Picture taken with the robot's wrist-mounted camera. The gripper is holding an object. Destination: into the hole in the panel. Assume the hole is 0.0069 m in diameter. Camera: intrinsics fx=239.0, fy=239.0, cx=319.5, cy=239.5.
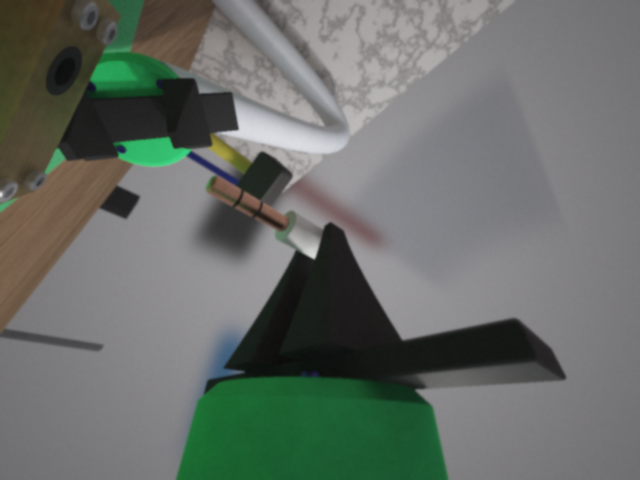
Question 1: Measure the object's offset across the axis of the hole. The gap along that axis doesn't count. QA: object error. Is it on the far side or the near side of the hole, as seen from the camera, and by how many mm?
Far side, 2 mm

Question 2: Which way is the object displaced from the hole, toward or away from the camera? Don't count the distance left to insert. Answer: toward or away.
away

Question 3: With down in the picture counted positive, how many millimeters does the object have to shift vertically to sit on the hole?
-6 mm

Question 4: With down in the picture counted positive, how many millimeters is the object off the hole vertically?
6 mm

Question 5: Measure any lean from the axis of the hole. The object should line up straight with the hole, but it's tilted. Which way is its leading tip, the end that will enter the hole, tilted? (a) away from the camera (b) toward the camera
b

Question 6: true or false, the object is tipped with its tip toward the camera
true

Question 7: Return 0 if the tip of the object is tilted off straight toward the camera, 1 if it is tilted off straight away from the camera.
0
